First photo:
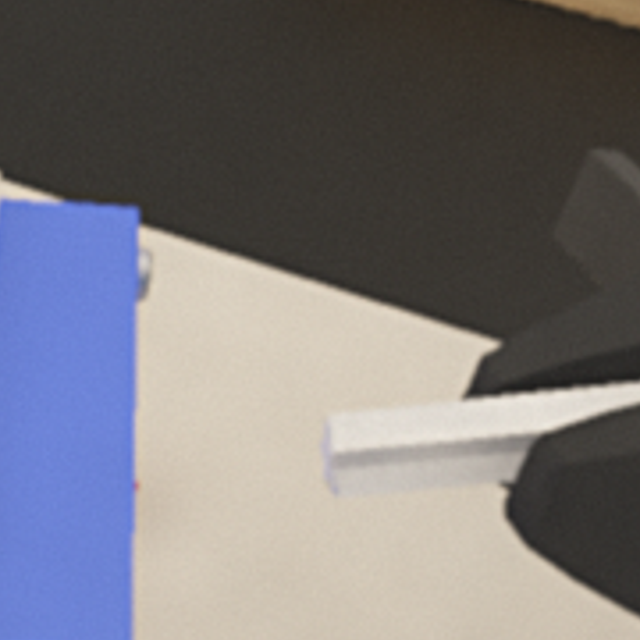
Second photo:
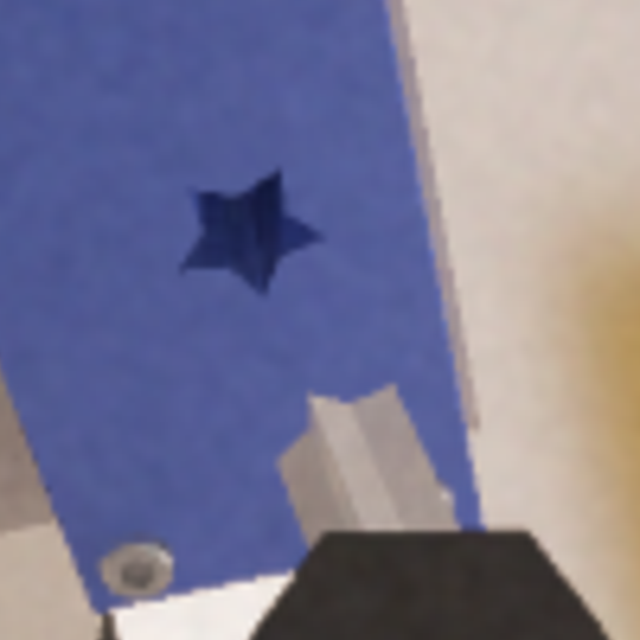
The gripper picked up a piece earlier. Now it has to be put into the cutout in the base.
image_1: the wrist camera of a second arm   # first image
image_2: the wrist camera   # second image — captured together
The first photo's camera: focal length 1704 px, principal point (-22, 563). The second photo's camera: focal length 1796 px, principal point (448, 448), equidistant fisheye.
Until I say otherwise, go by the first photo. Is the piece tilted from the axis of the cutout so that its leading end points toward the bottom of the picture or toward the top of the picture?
down
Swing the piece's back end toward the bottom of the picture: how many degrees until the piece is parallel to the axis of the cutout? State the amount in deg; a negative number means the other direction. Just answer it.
+10.6
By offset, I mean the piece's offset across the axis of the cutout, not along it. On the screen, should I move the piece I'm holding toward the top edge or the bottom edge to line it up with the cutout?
bottom
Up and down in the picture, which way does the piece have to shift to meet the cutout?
Down
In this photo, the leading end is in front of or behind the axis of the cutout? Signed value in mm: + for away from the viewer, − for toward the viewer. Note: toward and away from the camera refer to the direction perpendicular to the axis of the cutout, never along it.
-0.6
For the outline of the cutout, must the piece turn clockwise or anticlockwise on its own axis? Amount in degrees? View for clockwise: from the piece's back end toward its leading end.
15.5° anticlockwise
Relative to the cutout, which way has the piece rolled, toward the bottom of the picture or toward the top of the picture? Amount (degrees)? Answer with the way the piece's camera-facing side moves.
15.5° up
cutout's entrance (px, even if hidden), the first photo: (122, 491)
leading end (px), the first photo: (326, 459)
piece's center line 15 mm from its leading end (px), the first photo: (463, 445)
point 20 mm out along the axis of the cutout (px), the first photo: (302, 507)
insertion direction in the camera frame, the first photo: [-1.00, -0.09, 0.02]
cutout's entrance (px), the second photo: (247, 233)
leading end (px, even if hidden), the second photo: (343, 430)
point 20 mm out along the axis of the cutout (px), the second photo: (265, 388)
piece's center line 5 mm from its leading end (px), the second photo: (364, 480)
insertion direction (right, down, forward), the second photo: [-0.15, -0.61, 0.78]
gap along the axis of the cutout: 22.0 mm
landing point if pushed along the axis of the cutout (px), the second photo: (313, 256)
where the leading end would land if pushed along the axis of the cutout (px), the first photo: (127, 442)
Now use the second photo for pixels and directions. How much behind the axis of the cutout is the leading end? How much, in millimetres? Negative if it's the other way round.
+2.9
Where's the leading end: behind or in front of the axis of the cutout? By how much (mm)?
2.9 mm behind
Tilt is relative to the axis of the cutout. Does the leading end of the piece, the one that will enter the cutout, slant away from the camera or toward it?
toward
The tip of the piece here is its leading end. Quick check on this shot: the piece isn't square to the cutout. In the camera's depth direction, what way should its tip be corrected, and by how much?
Away from the camera, 5.6°
